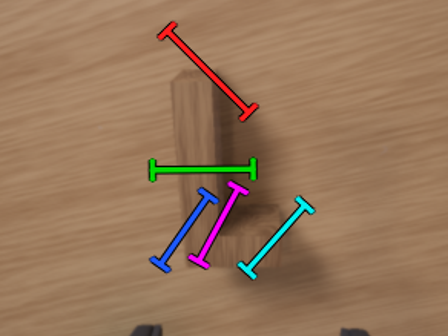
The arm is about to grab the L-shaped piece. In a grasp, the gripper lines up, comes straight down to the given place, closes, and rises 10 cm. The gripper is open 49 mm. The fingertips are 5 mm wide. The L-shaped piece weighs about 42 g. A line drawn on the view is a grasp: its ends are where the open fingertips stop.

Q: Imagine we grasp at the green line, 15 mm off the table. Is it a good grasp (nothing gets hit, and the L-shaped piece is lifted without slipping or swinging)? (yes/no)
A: yes
